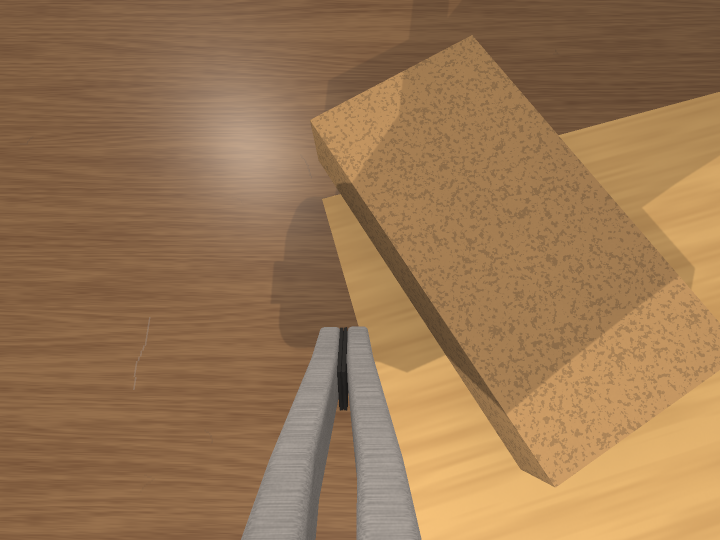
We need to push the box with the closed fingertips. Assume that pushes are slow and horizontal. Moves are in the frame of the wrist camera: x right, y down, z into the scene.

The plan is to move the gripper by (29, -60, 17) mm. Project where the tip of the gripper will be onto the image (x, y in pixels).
(405, 215)

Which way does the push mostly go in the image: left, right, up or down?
up

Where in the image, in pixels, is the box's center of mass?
(494, 239)

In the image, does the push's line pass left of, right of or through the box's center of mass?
Left of it

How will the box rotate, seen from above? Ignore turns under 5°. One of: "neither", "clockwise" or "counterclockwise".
clockwise

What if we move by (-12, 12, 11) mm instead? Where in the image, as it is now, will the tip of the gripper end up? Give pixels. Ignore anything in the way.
(320, 366)

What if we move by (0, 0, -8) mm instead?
(344, 349)

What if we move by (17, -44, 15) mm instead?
(381, 248)
